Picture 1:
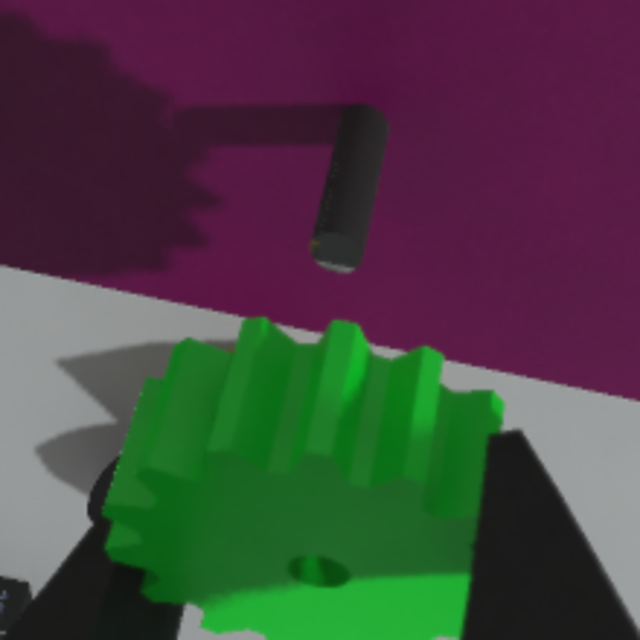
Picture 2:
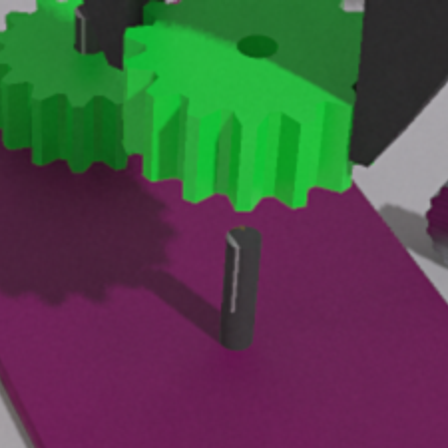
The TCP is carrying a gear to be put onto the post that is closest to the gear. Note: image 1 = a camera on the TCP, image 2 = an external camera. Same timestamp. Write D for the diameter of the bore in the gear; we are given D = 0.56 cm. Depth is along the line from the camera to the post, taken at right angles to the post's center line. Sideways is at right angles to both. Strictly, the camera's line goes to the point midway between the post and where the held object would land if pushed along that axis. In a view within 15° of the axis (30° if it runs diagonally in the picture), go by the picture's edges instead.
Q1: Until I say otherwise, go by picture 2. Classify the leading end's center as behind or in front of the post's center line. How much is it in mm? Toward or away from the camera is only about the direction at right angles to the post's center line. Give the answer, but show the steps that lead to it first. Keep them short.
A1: Picture 2: leading end at (250, 130), post at (244, 237)
Picture 1: leading end at (342, 451), post at (336, 252)
Let g be the gap along the axis, d the offset away from picture 2's camera, and s the offset to the right in picture 2
s ≈ -0.3 mm
In picture 2 it looks 14.6 mm out along the axis: 0.78 g + 0.62 d = 14.6
In picture 1 it looks 4.5 mm across the axis (right is positive): -0.93 d + 0.36 s = 4.5
Solving: g = 22.7 mm, d = -5.0 mm
So: 5.0 mm in front
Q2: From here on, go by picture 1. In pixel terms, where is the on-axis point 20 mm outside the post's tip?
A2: (302, 404)
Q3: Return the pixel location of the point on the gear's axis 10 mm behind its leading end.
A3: (325, 539)
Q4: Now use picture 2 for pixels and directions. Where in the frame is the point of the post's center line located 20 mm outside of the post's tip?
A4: (253, 125)
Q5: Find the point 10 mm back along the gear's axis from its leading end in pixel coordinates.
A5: (255, 68)
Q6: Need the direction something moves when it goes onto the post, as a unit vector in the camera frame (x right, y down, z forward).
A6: [0.05, 0.65, 0.76]
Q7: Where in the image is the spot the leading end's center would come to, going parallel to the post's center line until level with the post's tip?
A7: (240, 258)
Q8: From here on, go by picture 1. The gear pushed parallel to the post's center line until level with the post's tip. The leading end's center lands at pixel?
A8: (375, 279)
